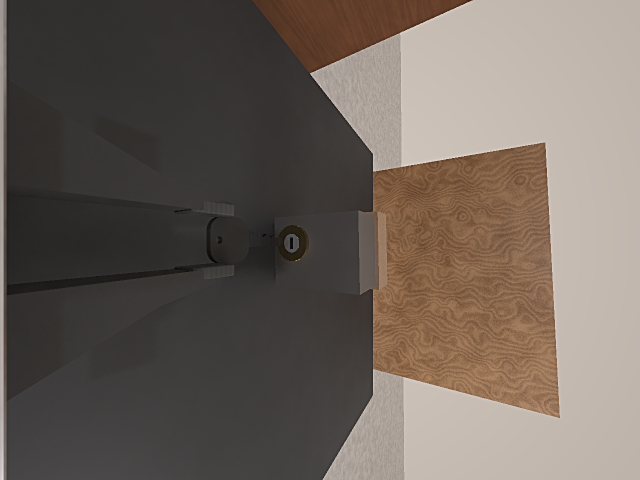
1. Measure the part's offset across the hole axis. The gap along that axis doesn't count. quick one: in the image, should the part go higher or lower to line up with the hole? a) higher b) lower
b
